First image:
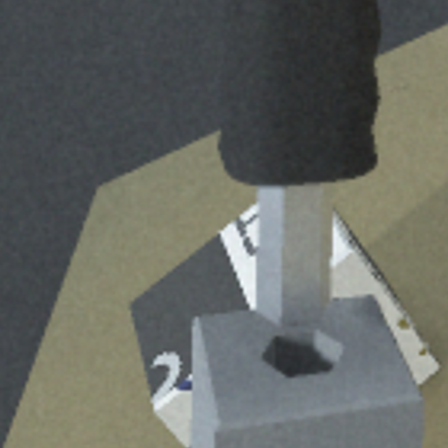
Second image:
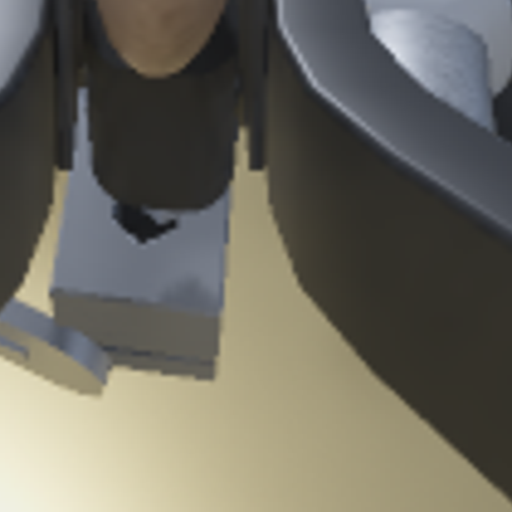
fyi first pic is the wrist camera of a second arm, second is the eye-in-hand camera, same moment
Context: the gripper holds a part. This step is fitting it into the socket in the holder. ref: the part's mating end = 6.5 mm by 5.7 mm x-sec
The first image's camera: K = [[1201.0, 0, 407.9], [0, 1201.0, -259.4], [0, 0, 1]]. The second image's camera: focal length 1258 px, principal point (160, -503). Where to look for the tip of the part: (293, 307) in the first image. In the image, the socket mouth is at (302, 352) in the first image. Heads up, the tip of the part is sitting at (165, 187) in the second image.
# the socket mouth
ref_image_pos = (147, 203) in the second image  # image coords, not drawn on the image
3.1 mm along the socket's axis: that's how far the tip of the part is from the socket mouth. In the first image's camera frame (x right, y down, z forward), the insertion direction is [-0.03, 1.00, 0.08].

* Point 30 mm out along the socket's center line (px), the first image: (311, 6)
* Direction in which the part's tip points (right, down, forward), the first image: [-0.03, 1.00, 0.08]
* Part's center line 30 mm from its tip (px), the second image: (166, 44)
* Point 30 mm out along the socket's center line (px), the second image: (144, 66)
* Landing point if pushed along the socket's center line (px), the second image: (165, 199)
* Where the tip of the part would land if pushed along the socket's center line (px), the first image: (292, 342)
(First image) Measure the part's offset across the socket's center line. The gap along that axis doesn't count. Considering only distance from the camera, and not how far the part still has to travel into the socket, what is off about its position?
It is too far from the camera
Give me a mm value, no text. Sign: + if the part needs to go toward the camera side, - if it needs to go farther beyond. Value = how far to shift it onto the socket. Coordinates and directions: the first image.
1.5
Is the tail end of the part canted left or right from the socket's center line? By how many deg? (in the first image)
0°
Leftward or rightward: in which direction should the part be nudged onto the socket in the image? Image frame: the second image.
Leftward
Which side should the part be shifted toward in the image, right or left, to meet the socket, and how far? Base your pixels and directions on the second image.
Left, 1.7 mm
